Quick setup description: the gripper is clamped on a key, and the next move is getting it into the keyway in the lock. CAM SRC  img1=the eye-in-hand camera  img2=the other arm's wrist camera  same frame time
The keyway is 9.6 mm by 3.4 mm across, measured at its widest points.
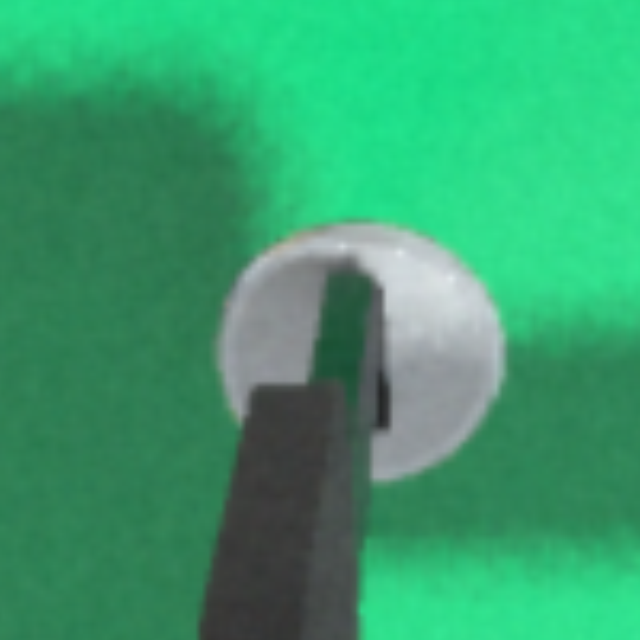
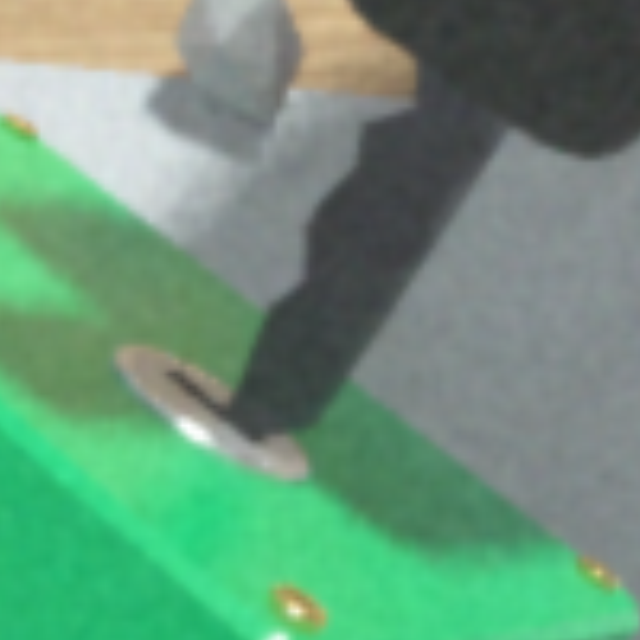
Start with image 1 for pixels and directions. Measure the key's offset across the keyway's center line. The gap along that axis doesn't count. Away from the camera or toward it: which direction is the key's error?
Toward the camera.
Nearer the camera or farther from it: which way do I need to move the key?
Farther from it.
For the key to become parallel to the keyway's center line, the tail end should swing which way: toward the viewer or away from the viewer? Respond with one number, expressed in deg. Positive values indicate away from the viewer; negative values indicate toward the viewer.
0
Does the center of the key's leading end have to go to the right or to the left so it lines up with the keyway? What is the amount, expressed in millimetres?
right, 0.4 mm
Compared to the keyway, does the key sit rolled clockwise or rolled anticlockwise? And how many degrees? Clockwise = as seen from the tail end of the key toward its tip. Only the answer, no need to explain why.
0°
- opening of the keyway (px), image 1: [358, 359]
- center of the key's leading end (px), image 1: [357, 321]
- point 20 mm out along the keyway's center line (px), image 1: [334, 535]
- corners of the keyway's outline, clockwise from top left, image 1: [325, 285], [384, 284], [391, 431], [334, 432]
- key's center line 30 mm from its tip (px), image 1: [318, 598]
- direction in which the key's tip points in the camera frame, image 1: [-0.03, -0.30, 0.95]
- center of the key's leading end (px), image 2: [240, 426]
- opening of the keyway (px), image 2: [215, 408]
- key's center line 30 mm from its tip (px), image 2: [461, 84]
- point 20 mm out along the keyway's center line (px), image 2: [360, 183]
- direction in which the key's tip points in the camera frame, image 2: [-0.51, 0.84, 0.17]
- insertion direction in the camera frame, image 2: [-0.51, 0.84, 0.17]
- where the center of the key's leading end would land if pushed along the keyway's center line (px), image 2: [239, 428]
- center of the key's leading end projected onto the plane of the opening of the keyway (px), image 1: [358, 320]
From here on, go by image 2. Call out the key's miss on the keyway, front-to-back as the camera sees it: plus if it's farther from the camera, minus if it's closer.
-1.1 mm
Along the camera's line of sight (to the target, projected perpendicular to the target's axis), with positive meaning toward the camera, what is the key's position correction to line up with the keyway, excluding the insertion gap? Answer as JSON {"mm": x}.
{"mm": -1.1}
